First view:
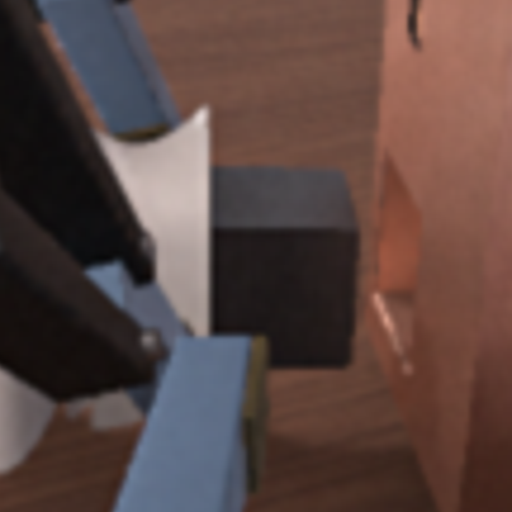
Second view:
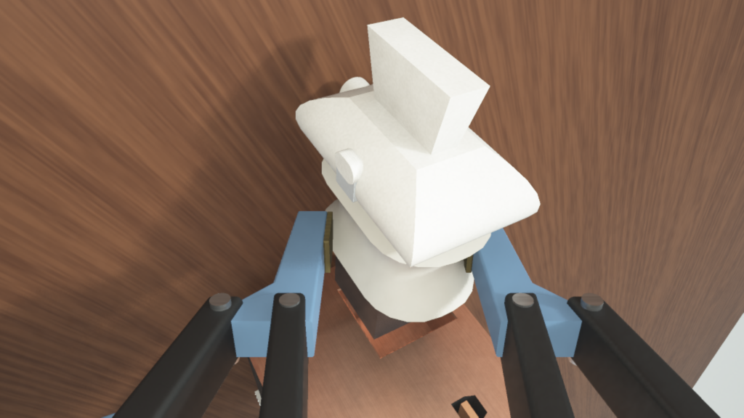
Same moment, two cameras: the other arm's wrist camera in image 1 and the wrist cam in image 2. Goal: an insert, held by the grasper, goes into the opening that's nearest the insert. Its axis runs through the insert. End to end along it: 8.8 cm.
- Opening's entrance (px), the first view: (395, 258)
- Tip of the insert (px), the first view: (348, 266)
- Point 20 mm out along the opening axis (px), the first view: (283, 261)
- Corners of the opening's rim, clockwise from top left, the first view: (384, 148), (421, 216), (408, 372), (374, 292)
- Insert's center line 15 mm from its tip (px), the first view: (260, 266)
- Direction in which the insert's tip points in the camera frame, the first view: [0.99, -0.01, 0.14]
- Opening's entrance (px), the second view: (396, 303)
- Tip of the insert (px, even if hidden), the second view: (387, 295)
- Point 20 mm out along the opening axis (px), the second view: (398, 269)
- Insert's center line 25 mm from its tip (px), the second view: (395, 245)
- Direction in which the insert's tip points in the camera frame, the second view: [-0.07, 0.71, 0.71]
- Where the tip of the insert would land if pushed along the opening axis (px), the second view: (386, 311)
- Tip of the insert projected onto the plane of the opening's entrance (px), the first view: (401, 264)
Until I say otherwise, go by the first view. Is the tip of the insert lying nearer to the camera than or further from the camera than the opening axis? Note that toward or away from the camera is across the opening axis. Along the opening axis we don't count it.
Nearer
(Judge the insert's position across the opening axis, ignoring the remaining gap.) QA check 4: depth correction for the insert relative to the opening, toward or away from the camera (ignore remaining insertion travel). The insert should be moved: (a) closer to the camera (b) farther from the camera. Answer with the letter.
b
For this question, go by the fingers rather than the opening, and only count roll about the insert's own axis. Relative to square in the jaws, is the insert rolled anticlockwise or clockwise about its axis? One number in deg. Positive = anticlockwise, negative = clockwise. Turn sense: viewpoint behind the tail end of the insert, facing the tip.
+30
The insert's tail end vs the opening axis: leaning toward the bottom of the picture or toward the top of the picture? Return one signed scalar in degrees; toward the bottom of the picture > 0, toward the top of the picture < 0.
-2
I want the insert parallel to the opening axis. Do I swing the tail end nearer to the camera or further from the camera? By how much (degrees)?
Nearer, 4°
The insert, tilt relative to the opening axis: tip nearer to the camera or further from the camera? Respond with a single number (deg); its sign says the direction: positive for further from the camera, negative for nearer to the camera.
-4
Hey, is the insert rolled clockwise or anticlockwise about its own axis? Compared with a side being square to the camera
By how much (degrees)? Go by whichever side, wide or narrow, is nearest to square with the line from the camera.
Clockwise, 26°
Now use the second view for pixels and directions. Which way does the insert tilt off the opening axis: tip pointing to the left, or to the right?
Left
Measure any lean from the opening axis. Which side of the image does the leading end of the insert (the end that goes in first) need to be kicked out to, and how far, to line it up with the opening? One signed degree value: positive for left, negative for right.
-4°
